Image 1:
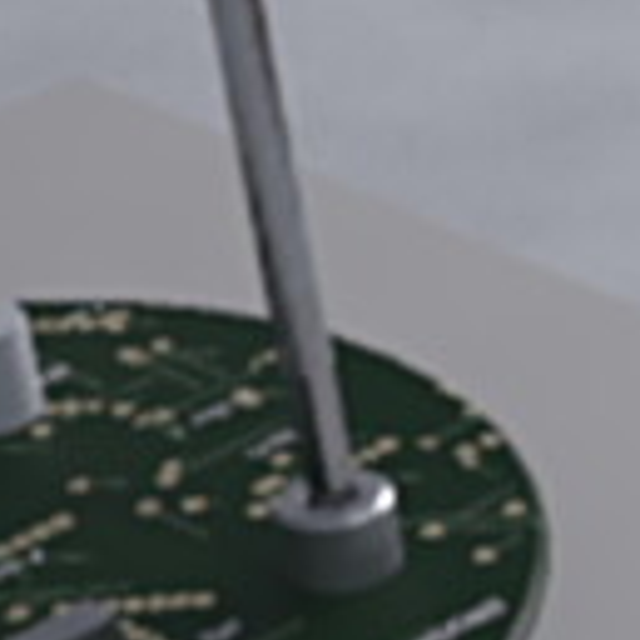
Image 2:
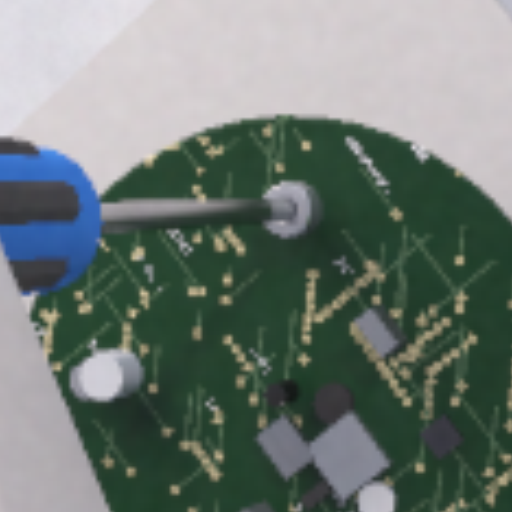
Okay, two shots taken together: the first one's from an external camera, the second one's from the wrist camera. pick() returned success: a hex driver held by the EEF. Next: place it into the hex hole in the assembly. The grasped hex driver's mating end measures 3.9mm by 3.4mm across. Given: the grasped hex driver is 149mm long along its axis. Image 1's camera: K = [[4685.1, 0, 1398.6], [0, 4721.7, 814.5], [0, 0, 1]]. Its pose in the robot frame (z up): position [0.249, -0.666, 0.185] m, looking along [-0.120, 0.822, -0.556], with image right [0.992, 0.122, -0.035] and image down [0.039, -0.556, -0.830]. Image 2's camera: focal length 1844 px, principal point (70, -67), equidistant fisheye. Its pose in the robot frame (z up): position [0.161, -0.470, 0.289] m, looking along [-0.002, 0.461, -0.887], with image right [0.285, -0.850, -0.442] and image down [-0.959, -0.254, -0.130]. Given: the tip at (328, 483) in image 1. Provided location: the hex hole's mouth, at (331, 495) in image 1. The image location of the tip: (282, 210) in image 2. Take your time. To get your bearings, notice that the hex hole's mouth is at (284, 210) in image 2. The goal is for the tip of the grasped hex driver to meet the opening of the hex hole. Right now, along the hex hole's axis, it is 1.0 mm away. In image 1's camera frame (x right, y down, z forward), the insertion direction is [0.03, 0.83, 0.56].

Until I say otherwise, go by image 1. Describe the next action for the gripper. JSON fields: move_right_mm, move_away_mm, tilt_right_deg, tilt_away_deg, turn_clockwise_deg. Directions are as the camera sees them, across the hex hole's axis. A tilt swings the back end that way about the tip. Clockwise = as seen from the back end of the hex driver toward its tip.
{"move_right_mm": 0.0, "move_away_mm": 0.0, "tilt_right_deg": 0, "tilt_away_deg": 0, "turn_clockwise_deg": 0}
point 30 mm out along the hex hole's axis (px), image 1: (262, 122)
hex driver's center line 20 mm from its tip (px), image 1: (281, 238)
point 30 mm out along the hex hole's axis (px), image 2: (214, 212)
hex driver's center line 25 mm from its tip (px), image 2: (224, 213)
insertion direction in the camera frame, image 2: [0.44, 0.13, 0.89]
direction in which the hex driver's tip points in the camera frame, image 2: [0.44, 0.12, 0.89]
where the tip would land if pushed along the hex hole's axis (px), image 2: (285, 210)
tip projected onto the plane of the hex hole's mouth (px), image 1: (331, 495)
